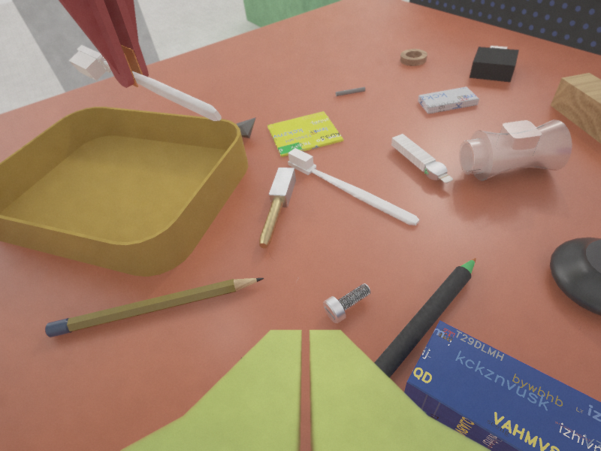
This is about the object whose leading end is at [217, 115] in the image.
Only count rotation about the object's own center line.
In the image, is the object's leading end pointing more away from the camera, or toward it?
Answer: Toward
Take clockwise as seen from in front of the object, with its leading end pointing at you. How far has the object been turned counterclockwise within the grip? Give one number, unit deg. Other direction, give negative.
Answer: 19
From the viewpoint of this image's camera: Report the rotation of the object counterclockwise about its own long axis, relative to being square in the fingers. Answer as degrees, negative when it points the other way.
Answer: 19
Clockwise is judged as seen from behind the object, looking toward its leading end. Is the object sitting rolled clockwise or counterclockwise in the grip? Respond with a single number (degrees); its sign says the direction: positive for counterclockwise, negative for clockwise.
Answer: -19
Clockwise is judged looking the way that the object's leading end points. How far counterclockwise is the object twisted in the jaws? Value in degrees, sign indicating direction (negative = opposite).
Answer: -19
